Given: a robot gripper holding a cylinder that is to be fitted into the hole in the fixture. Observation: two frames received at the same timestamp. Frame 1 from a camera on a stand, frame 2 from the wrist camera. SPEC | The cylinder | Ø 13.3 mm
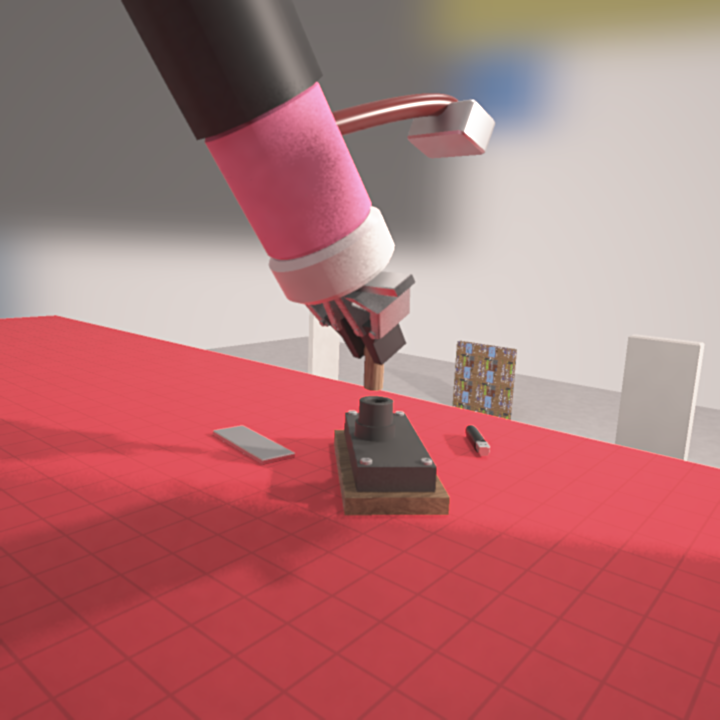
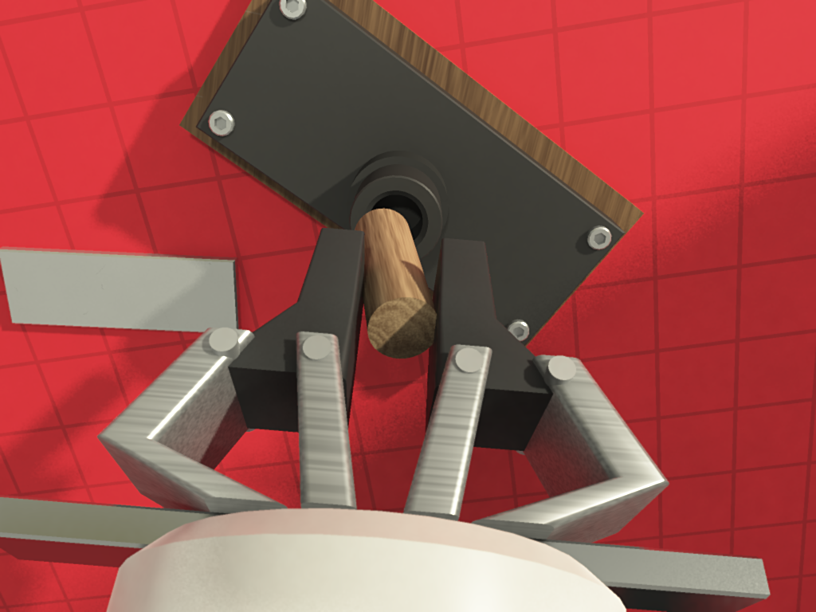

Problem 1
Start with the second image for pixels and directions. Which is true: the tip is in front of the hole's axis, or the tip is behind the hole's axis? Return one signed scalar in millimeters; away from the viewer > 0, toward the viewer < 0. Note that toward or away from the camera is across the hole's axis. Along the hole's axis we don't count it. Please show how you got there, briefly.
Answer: The second image: tip at [382, 234], hole at [395, 222]
The first image: tip at [373, 386], hole at [376, 399]
Let g be the gap along the axis, d the offset away from the second image's camera, and s the offset to the right in the second image
s ≈ -2.8 mm
In the second image it looks 3.3 mm out along the axis: 0.26 g + 0.96 d + 0.03 s = 3.3
In the first image it looks 8.4 mm out along the axis: 0.97 g - 0.14 d - 0.21 s = 8.4
Solving: g = 8.2 mm, d = 1.3 mm
Answer: 1.3
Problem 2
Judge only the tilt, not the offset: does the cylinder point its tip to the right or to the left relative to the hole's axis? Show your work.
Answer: Tip at [382, 234]
30 mm back along its center line: [396, 295]
If it were straight, that would be at [374, 277]
The difference has a component of 24.6 px to the right
At about 5.05 px/mm, that's 24.6 / 5.05 = 4.9 mm
Its back end leans asin(4.9 / 30) = 9° that way, so its tip points to the left
Answer: left
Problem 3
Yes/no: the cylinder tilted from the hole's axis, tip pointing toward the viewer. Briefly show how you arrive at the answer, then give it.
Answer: Tip at [382, 234]
30 mm back along its center line: [396, 295]
If it were straight, that would be at [374, 277]
The difference has a component of 15.3 px away from the viewer
At about 4.72 px/mm, that's 15.3 / 4.72 = 3.2 mm
Its back end leans asin(3.2 / 30) = 6° that way, so its tip points toward the viewer
Answer: yes
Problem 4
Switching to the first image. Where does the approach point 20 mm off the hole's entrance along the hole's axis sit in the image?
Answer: [377, 370]
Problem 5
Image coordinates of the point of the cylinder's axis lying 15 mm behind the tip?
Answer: [374, 366]
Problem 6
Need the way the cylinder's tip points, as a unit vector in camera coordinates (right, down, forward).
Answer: [-0.03, 0.93, 0.38]
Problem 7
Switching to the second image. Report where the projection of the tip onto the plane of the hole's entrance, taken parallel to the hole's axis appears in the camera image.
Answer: [383, 225]
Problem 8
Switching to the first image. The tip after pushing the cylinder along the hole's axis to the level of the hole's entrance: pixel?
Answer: [372, 398]
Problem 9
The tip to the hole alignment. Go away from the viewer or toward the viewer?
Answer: toward
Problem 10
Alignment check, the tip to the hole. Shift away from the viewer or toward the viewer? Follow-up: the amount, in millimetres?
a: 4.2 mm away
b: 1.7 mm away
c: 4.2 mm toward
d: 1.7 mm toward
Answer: d
